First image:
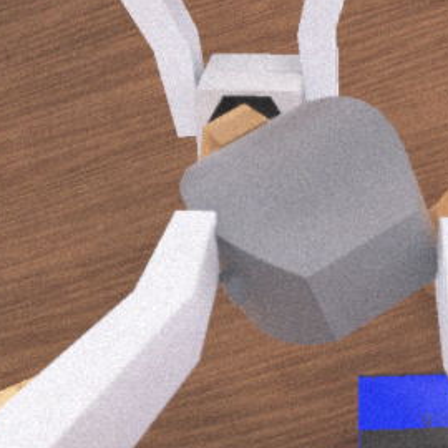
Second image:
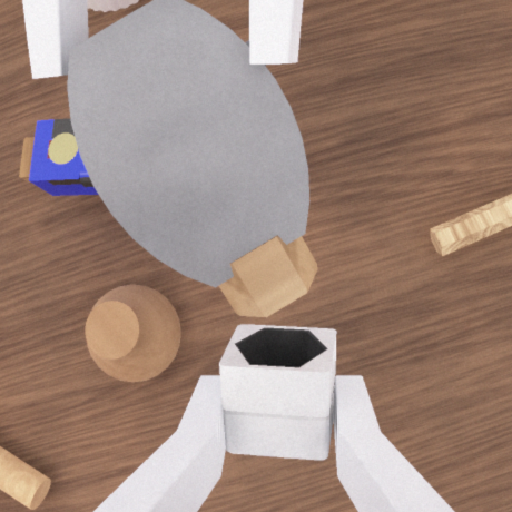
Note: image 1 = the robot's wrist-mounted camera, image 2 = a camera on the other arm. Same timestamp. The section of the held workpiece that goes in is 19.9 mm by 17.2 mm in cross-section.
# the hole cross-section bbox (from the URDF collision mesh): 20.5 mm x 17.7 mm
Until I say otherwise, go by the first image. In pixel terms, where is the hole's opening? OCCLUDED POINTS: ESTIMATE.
(248, 133)
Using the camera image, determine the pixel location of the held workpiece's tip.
(237, 147)
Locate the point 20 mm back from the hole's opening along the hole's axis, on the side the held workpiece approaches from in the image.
(236, 174)
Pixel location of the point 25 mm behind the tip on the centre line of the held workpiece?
(282, 189)
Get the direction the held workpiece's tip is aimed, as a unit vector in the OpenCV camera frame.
[-0.44, -0.31, 0.84]
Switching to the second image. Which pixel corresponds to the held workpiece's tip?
(279, 292)
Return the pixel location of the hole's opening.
(280, 346)
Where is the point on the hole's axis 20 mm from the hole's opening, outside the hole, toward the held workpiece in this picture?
(279, 262)
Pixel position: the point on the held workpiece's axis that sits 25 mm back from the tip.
(218, 191)
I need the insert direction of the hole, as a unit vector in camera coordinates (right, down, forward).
[0.00, 0.90, 0.43]
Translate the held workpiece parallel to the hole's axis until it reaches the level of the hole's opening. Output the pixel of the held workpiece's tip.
(280, 353)
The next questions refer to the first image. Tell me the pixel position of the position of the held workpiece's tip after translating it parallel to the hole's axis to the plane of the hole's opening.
(245, 118)
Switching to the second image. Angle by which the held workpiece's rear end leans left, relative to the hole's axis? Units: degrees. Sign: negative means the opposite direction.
+28
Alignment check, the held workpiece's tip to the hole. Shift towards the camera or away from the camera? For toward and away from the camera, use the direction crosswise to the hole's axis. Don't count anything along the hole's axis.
Away
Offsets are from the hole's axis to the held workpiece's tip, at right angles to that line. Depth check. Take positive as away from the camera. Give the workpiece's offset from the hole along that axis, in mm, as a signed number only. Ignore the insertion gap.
-3.6
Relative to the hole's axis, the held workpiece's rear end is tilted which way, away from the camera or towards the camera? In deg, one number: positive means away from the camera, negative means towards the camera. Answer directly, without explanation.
-1
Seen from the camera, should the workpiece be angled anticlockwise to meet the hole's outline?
No
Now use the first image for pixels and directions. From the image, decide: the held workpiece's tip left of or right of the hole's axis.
Left
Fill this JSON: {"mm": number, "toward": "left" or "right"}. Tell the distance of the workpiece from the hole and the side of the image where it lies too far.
{"mm": 1.4, "toward": "left"}
